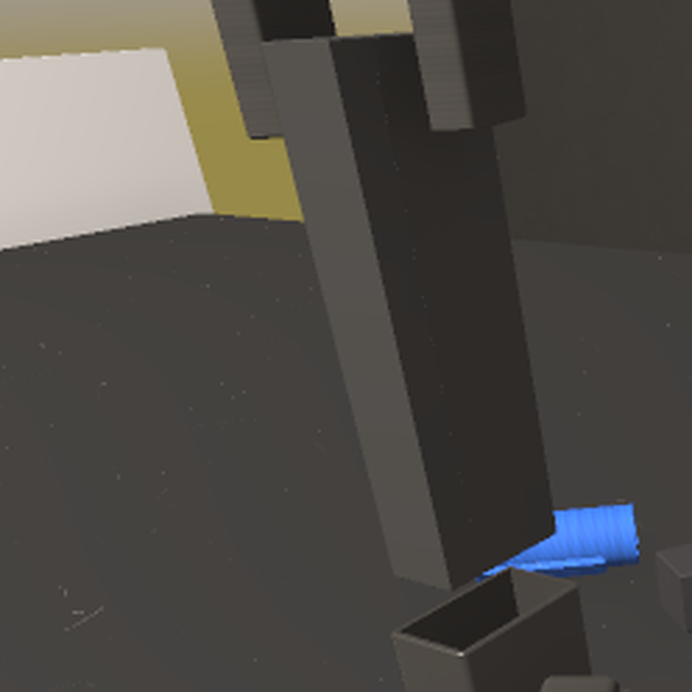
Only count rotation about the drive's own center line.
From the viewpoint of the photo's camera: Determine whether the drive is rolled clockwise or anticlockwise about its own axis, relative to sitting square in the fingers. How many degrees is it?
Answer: Clockwise, 22°
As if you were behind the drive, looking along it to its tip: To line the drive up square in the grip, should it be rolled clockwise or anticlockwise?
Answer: Anticlockwise
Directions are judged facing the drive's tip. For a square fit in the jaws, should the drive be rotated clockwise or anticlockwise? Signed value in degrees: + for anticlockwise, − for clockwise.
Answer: -22
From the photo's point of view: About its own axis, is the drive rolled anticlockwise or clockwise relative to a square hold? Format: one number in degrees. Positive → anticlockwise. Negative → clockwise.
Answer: -22
